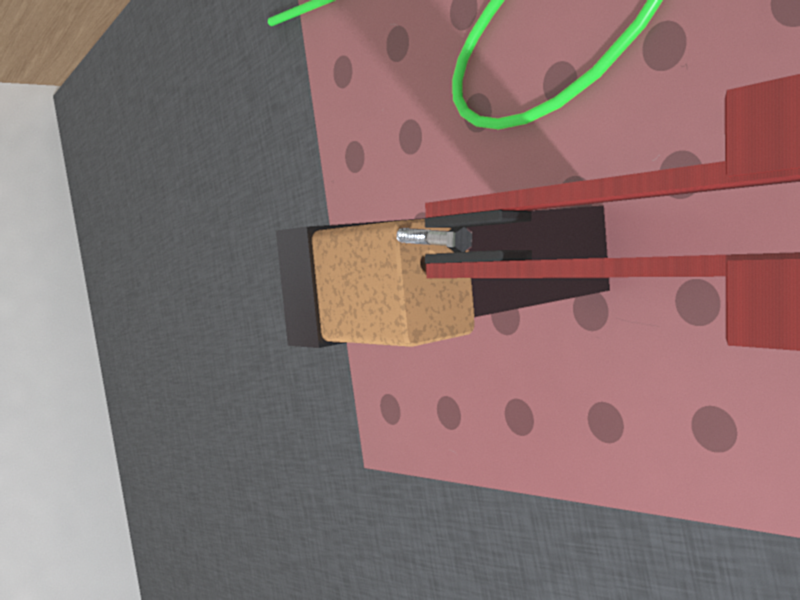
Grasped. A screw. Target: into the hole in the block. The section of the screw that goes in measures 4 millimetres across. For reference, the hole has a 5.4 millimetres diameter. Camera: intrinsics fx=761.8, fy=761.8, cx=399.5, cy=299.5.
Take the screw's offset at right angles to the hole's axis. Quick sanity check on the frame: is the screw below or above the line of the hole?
Above

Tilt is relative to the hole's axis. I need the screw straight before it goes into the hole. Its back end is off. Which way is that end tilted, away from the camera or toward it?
Toward the camera.

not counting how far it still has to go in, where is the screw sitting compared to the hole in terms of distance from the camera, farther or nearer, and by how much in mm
nearer, 9.6 mm

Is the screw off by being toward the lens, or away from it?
Toward the lens, 9.6 mm.

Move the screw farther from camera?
Yes

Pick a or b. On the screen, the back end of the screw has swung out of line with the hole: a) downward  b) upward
a
